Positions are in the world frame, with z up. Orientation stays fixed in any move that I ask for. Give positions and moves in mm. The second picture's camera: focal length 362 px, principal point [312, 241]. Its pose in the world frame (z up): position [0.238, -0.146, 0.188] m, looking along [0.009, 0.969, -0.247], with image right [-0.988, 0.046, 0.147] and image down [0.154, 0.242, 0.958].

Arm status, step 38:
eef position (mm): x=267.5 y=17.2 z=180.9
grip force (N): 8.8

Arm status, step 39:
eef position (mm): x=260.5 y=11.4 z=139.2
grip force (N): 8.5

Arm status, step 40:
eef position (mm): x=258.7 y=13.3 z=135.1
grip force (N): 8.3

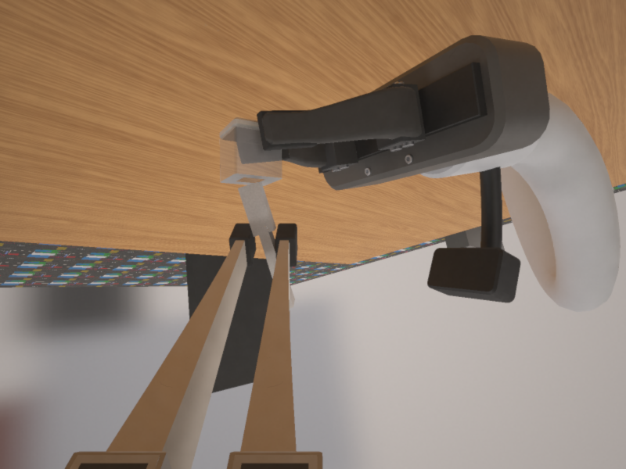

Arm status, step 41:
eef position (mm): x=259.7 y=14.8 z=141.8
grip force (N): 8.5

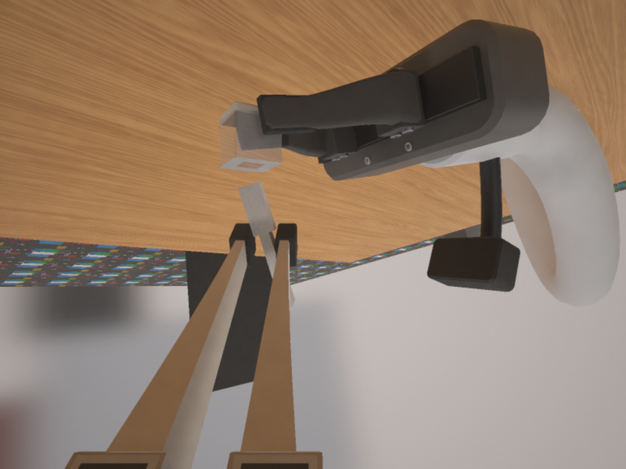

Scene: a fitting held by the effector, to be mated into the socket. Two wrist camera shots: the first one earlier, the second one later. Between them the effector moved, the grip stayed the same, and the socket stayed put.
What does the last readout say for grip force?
8.5 N

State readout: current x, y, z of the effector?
x=259.7 y=14.8 z=141.8

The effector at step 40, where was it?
x=258.7 y=13.3 z=135.1
